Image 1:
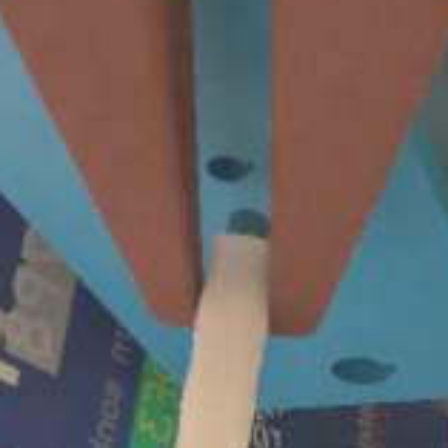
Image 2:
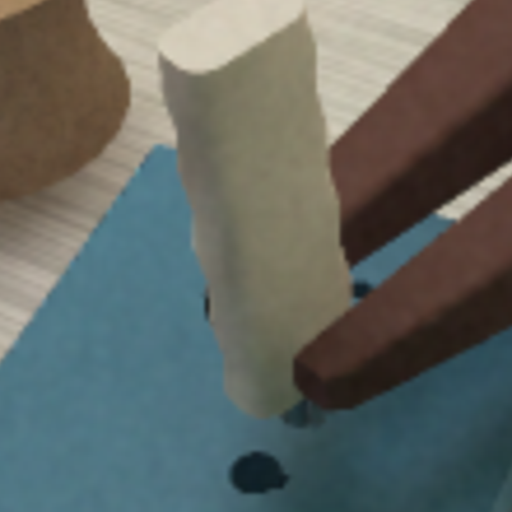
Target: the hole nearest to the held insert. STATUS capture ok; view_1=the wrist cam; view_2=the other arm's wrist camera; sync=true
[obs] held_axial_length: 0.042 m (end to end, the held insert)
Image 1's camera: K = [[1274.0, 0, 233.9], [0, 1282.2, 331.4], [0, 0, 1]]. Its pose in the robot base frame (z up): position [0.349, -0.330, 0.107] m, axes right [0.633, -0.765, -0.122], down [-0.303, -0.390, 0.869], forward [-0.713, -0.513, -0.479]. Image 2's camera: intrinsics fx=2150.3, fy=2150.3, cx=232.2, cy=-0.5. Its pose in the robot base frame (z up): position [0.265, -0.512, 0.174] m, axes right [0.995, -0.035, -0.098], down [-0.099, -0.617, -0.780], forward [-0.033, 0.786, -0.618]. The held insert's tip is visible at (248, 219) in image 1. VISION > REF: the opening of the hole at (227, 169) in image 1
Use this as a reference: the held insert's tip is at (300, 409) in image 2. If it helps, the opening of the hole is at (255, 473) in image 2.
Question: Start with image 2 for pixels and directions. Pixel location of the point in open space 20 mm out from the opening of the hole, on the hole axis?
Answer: (232, 313)
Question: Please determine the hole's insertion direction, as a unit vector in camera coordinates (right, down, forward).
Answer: [0.10, 0.78, 0.62]
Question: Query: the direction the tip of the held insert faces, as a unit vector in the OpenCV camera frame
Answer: [0.14, 0.77, 0.62]
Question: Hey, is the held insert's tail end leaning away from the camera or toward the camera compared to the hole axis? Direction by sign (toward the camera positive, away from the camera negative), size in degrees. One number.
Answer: 0
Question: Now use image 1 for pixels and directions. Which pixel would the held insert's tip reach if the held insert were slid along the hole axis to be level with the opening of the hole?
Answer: (258, 154)
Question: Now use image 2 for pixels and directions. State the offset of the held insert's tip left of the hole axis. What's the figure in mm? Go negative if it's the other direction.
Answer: -5
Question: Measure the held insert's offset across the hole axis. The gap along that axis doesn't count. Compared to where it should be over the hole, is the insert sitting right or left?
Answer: right
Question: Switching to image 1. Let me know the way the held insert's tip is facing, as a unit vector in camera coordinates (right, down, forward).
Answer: [0.14, -0.88, 0.45]
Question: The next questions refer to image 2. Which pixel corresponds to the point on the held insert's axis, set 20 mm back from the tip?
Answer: (270, 242)
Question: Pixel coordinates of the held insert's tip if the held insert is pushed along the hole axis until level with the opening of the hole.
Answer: (307, 472)
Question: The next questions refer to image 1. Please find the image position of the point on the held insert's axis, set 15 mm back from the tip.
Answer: (227, 352)
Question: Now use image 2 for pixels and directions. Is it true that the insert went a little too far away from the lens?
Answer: No
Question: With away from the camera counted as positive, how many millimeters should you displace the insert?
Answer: 1 mm
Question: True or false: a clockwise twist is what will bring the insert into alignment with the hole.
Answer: False
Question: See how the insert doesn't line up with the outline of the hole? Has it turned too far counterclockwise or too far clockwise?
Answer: clockwise
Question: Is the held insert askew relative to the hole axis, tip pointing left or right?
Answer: Right
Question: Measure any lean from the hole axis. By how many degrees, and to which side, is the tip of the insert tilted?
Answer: 2° to the right
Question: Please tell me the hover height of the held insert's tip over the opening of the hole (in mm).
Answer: 8
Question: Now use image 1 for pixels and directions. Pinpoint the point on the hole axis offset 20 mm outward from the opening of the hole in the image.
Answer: (202, 333)
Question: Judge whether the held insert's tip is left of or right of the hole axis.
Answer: Right
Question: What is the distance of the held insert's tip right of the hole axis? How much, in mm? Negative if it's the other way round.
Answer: 3
